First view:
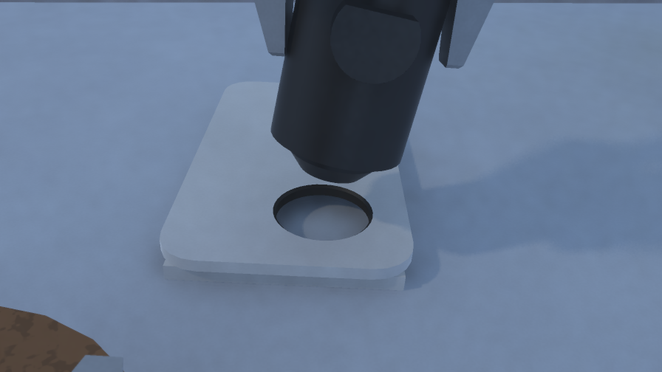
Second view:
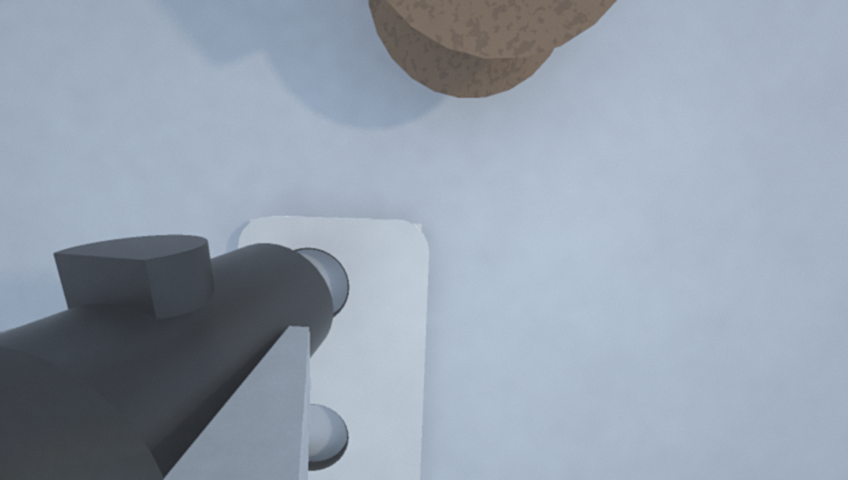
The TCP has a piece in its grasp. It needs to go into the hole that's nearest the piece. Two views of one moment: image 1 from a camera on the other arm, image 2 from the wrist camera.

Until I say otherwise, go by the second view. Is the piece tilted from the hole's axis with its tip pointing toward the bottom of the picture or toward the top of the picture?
up

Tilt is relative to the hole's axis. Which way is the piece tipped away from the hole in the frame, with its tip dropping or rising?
rising
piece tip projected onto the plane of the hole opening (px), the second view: (305, 278)
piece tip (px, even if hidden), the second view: (289, 292)
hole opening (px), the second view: (309, 286)
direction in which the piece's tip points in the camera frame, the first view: [-0.22, 0.88, 0.43]
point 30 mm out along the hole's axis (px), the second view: (282, 311)
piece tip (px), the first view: (329, 168)

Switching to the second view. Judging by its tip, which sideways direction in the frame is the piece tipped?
Right

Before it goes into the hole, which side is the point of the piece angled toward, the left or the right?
It's angled toward the right.
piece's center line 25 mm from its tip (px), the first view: (347, 99)

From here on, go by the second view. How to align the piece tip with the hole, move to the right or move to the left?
right

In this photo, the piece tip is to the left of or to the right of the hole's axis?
left
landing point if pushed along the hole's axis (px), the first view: (326, 216)

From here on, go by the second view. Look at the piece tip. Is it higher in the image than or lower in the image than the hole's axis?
higher

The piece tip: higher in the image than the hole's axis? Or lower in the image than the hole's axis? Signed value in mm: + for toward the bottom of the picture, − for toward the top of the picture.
-3.8
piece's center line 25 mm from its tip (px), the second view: (244, 324)
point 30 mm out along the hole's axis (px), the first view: (327, 136)
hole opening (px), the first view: (323, 210)
